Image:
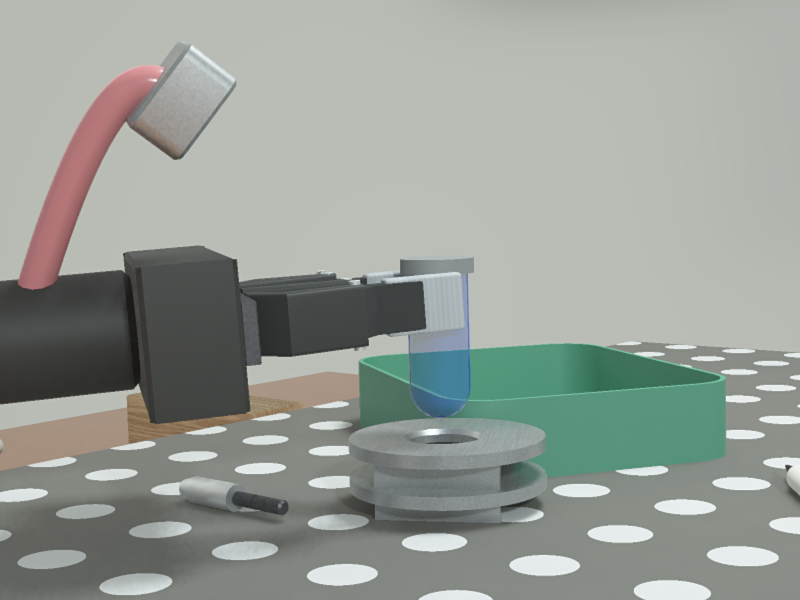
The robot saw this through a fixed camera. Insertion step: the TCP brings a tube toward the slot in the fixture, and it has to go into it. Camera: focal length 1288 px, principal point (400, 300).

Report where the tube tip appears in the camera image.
(440, 416)

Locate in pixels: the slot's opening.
(443, 436)

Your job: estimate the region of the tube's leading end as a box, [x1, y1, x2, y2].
[434, 415, 446, 417]

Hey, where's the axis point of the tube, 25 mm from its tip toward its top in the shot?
(439, 358)

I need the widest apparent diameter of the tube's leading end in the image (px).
12

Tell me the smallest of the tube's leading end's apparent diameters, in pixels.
2

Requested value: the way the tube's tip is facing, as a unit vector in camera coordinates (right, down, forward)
[0.03, 1.00, 0.09]

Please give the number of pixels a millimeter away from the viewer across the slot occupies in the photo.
0.5

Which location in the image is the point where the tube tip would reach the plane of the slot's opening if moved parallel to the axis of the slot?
(441, 436)
